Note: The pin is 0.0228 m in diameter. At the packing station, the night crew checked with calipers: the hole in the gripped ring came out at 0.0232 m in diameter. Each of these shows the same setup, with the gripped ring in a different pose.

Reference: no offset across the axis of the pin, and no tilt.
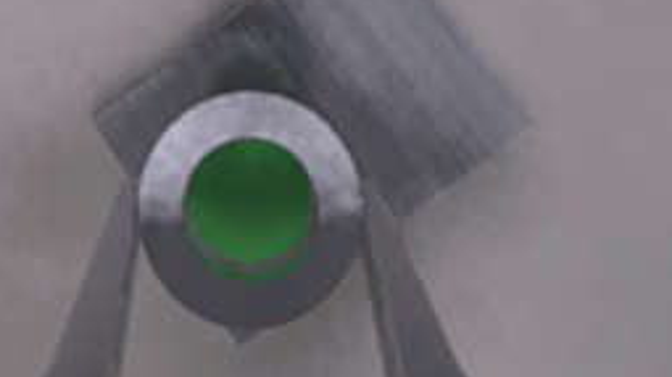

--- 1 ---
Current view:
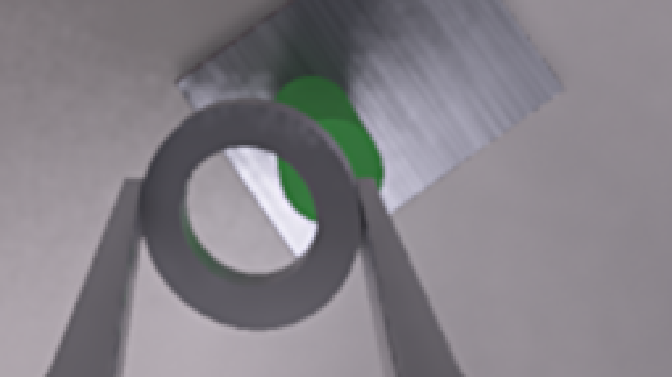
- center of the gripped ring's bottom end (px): (251, 205)

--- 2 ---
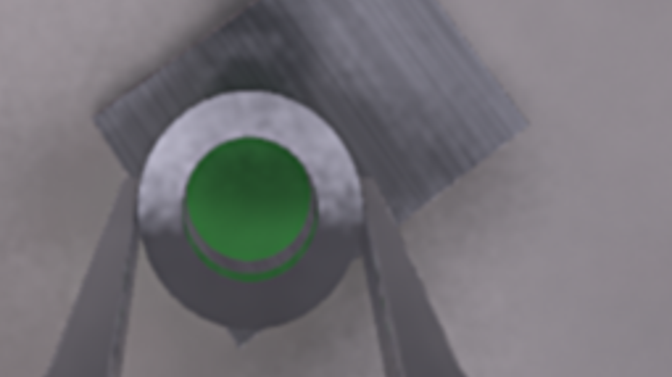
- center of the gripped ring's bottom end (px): (249, 202)

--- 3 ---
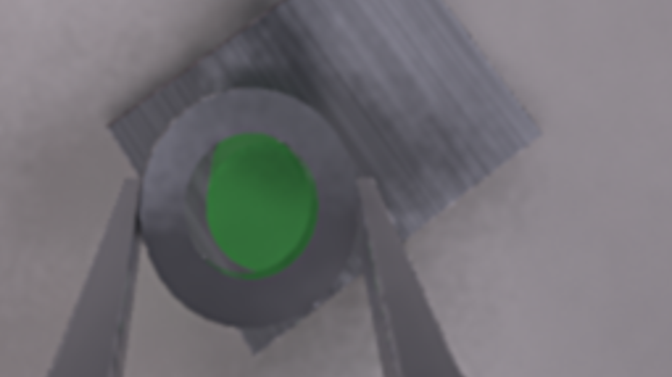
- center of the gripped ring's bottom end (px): (246, 200)

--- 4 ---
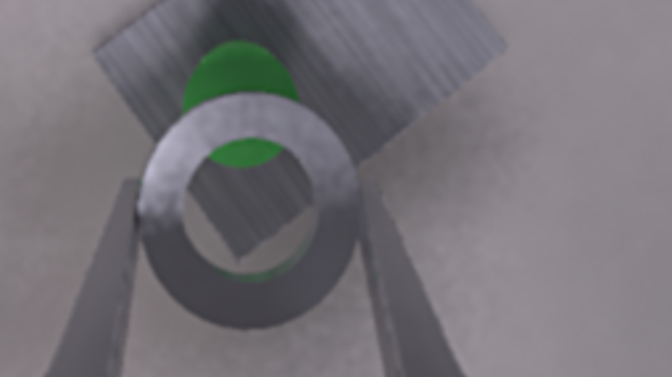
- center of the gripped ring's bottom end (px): (247, 202)

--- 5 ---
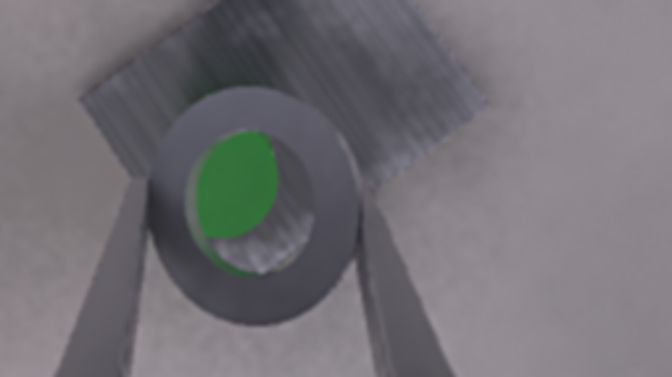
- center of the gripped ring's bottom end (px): (257, 199)

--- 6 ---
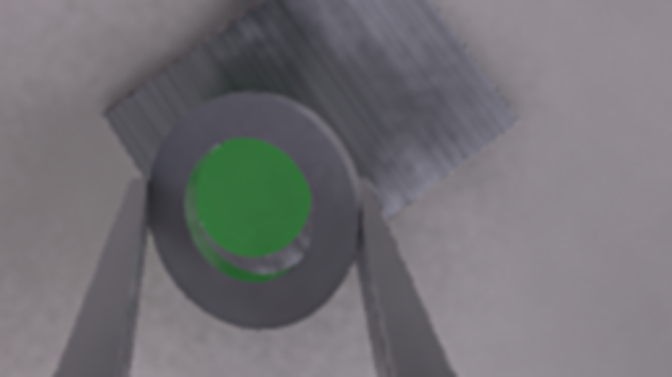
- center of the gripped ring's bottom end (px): (256, 202)
